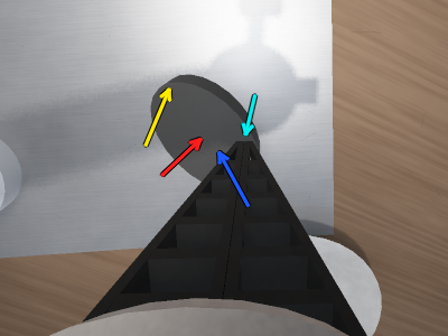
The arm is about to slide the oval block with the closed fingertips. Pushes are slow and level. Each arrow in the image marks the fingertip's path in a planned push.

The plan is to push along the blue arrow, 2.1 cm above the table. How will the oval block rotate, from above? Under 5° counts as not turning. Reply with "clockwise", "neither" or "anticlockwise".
neither
